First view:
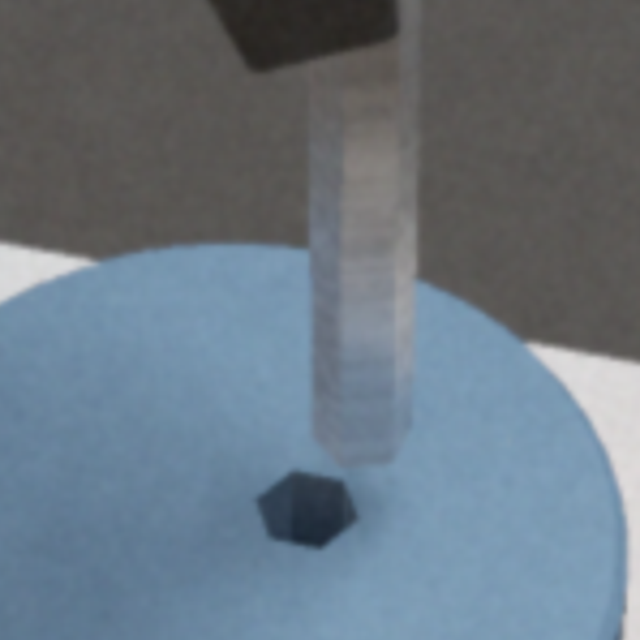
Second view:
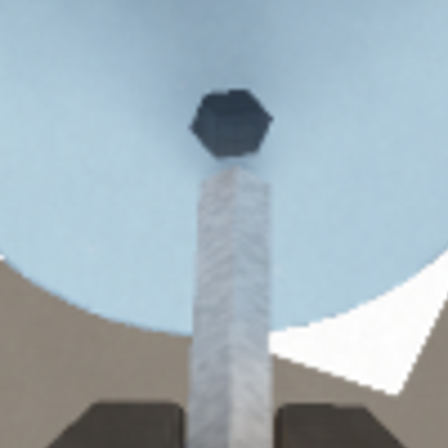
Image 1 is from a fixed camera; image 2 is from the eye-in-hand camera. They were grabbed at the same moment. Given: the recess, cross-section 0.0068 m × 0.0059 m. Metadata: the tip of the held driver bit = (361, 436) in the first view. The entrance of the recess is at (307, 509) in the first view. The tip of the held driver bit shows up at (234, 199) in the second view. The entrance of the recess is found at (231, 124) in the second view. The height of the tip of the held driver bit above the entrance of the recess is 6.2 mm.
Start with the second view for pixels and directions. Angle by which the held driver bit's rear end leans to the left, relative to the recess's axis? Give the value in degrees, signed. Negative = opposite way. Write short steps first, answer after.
Tip at (234, 199)
30 mm back along its center line: (230, 406)
If it were straight, that would be at (235, 408)
The difference has a component of 5.2 px to the left
At about 14.79 px/mm, that's 5.2 / 14.79 = 0.4 mm
Its rear end leans asin(0.4 / 30) = 1° that way, so its tip points to the right
Answer: 1

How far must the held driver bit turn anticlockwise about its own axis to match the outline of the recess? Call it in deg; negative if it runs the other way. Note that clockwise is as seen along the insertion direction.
-21

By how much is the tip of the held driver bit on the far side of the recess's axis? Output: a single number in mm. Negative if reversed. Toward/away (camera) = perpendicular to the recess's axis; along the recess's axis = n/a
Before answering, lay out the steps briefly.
The second view: tip at (234, 199), recess at (231, 124)
The first view: tip at (361, 436), recess at (307, 509)
Let g be the gap along the axis, d the offset away from the second view's camera, and s the offset to the right in the second view
s ≈ 0.2 mm
In the second view it looks 5.9 mm out along the axis: 0.44 g + 0.9 d = 5.9
In the first view it looks 4.5 mm out along the axis: 0.64 g + 0.1 d + 0.76 s = 4.5
Solving: g = 6.2 mm, d = 3.5 mm
Answer: 3.5
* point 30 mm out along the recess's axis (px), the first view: (306, 178)
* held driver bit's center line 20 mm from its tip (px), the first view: (363, 218)
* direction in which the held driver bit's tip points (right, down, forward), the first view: [0.02, 0.71, 0.71]
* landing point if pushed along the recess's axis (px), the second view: (234, 162)
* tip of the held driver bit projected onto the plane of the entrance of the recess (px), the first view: (361, 501)

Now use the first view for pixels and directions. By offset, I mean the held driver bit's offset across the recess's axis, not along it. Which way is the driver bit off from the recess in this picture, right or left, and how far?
Right, 3.4 mm
